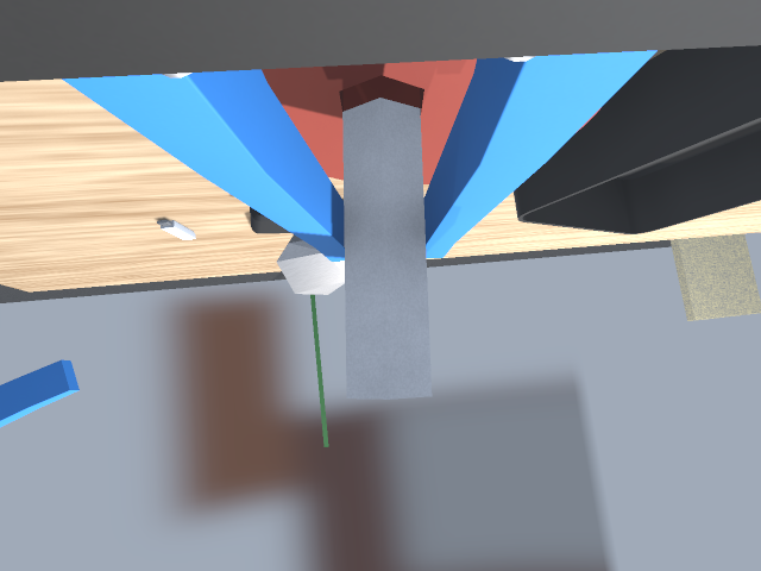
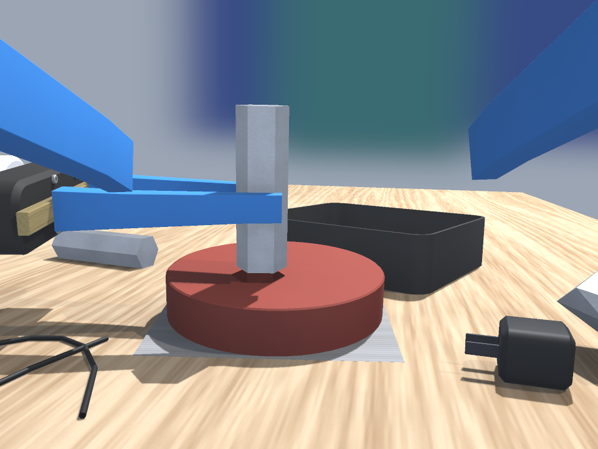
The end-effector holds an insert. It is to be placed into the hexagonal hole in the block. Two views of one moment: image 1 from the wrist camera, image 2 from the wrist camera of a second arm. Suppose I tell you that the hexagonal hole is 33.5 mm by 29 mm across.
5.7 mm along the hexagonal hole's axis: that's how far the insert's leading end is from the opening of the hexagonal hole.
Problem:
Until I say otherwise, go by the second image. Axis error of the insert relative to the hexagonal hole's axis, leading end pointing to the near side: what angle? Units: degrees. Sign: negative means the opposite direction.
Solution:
0

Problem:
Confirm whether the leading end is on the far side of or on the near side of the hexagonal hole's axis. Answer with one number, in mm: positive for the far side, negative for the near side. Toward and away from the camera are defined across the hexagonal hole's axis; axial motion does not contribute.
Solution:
-0.2
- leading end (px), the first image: (382, 121)
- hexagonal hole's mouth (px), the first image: (381, 103)
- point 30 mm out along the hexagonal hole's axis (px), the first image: (384, 183)
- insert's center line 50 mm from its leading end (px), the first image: (386, 257)
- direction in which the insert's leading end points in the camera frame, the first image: [-0.03, -0.99, 0.15]
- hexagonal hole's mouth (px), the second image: (258, 275)
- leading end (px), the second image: (261, 266)
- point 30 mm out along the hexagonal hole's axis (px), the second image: (258, 227)
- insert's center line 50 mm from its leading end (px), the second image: (262, 185)
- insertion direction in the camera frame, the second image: [-0.02, 0.97, 0.23]
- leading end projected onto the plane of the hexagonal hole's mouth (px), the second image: (261, 275)
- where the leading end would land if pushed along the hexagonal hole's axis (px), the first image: (381, 106)
